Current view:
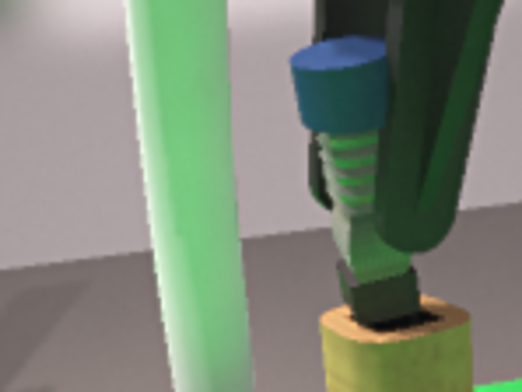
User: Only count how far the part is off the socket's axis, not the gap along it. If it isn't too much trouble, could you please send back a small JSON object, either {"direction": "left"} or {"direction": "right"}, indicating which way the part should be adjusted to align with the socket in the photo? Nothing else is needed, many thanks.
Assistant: {"direction": "right"}
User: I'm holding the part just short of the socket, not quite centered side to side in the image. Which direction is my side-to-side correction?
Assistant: Rightward.
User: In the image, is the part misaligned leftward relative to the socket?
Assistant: Yes
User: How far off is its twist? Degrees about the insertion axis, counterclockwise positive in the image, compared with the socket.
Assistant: -15
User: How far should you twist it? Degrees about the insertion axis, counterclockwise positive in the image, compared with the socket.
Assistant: +15
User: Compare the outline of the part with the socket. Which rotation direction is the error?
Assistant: Clockwise
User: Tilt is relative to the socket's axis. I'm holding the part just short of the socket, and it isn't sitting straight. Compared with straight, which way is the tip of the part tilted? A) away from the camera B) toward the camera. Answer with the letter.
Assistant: A
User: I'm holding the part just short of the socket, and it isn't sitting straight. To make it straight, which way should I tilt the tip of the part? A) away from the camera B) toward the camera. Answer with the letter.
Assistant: B
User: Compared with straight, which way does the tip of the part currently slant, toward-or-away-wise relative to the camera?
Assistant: Away from the camera
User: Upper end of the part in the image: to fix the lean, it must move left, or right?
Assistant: right
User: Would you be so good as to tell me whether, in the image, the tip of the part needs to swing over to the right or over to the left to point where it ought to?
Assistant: It needs to swing 4° over to the left.
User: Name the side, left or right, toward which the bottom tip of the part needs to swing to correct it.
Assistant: left
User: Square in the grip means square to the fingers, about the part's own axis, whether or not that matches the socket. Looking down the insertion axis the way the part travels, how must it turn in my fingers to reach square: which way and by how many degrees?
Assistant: Counterclockwise, 15 degrees
